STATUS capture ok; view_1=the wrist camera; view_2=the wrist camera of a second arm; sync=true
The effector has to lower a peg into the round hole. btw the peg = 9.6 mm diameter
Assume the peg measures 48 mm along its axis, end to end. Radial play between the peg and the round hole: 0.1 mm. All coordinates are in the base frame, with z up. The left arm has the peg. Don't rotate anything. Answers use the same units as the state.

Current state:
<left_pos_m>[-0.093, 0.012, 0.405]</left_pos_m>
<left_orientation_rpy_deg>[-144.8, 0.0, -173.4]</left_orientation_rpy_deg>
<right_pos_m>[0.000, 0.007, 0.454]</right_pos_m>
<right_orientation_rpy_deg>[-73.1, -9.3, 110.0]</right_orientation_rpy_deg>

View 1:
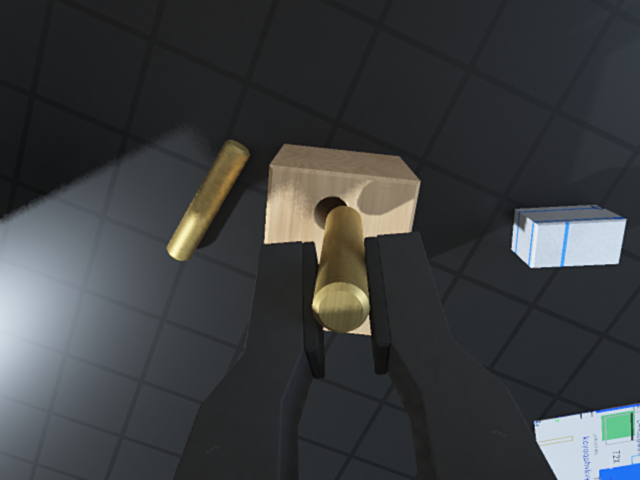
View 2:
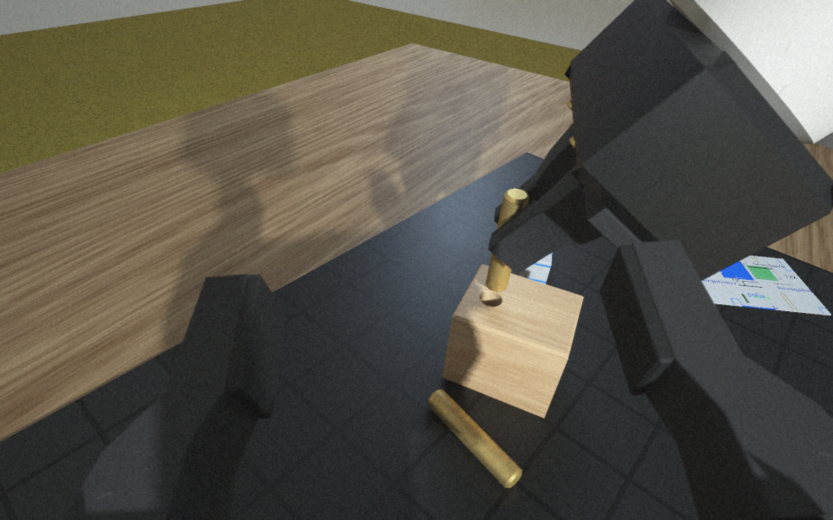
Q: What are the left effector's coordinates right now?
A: [-0.093, 0.012, 0.405]
